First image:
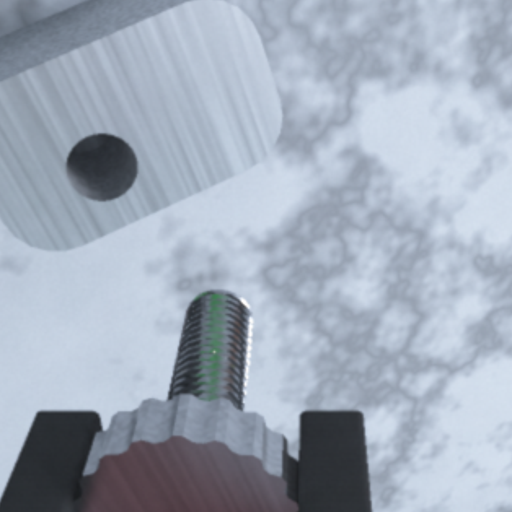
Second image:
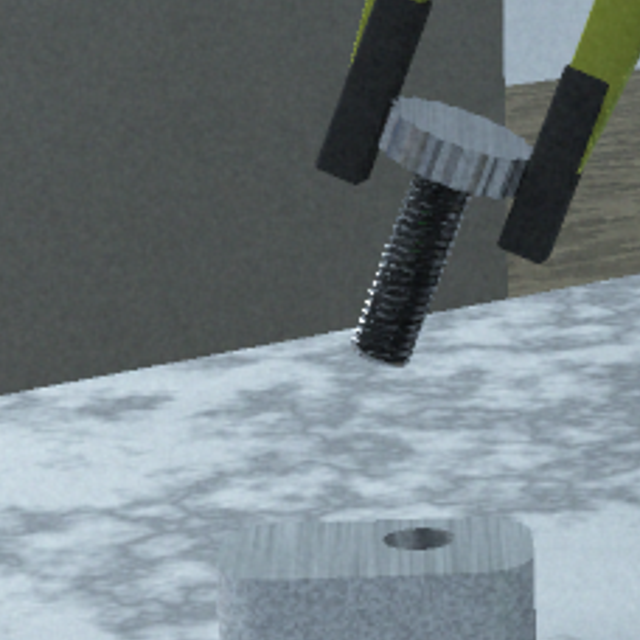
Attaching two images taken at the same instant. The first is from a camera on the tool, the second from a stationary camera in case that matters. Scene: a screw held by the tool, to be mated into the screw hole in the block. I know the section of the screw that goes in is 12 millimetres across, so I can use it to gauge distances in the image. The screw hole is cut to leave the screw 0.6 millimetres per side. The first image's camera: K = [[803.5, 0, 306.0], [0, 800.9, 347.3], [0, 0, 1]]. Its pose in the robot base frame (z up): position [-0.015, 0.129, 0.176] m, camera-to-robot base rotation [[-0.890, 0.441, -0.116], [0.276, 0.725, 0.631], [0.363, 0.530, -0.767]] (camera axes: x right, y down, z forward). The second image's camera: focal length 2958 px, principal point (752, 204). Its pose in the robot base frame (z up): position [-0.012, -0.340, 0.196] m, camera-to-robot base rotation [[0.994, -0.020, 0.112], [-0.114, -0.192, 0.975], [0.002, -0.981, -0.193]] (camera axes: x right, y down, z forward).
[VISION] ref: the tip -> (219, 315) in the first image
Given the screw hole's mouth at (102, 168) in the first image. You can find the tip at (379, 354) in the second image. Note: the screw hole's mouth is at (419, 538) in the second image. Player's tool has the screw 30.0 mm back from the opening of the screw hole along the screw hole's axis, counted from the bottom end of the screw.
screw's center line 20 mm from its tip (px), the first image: (208, 386)
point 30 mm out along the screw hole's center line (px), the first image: (134, 235)
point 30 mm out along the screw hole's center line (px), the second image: (416, 381)
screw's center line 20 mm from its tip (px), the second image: (414, 260)
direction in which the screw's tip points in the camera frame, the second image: [-0.36, 0.90, 0.23]
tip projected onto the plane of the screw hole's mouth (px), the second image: (382, 507)
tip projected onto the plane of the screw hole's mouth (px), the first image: (178, 242)
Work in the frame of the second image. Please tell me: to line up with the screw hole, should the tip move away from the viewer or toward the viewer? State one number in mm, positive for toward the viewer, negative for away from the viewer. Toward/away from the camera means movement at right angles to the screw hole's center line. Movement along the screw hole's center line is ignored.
21.0
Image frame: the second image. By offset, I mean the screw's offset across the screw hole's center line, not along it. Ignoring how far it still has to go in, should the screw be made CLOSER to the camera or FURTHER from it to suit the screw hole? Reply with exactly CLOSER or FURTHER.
CLOSER
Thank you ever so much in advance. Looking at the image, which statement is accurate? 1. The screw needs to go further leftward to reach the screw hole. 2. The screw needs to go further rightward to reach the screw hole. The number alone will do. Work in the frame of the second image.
2
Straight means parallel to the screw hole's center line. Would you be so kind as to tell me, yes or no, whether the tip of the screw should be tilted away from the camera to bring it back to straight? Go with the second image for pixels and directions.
No
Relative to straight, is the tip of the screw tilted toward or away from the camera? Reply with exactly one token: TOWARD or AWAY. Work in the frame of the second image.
AWAY
